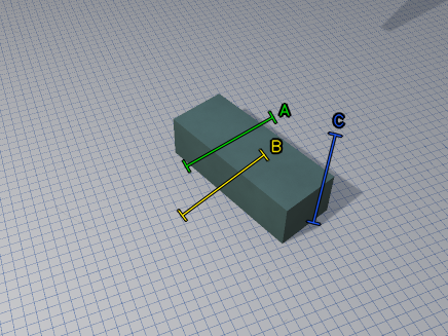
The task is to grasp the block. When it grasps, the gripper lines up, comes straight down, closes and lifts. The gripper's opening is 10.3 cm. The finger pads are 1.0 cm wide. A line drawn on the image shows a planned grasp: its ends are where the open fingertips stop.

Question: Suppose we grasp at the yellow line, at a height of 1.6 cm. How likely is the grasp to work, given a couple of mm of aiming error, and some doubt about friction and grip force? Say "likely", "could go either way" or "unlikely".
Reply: unlikely
